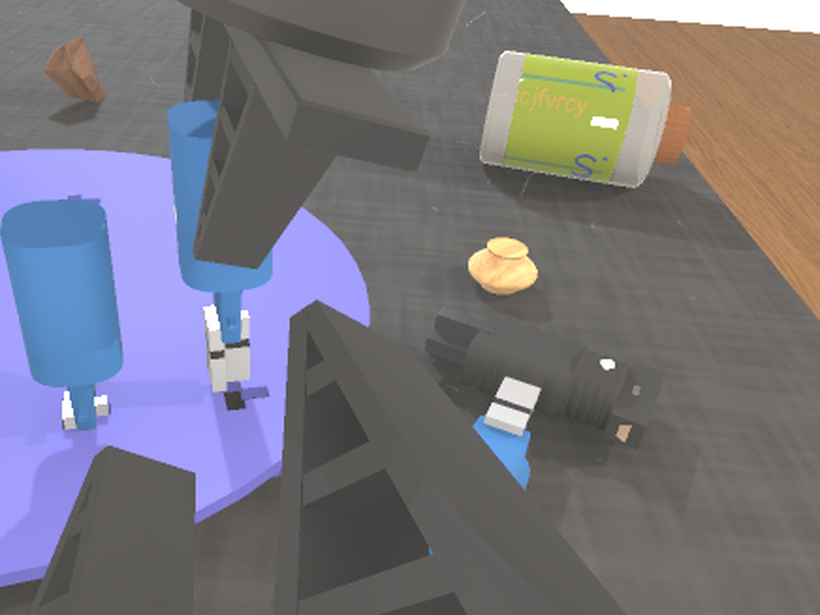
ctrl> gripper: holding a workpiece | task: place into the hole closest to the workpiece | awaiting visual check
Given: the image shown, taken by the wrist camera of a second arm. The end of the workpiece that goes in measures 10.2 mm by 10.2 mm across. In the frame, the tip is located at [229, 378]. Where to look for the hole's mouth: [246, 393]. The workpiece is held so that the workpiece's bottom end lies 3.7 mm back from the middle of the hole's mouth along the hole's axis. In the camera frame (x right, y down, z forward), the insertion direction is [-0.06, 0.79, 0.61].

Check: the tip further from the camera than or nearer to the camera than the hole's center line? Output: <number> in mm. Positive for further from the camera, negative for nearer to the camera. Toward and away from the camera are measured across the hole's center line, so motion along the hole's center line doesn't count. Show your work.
Tip at [229, 378], hole at [246, 393]
Gap along the axis ≈ 3.7 mm
Pushed straight in, it lands at [229, 389]
Its miss has a component of 4.8 px further from the camera
Scale that way ≈ 2.45 px/mm
Offset = 4.8 / 2.45 = 2.0 mm
Answer: 2.0
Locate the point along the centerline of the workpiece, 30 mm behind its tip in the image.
[225, 278]
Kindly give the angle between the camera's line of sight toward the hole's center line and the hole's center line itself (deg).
50°
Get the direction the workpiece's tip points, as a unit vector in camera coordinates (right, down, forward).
[-0.05, 0.79, 0.61]
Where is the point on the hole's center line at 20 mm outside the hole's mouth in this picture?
[246, 330]
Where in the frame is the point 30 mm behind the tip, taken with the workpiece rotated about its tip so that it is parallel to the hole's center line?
[227, 278]
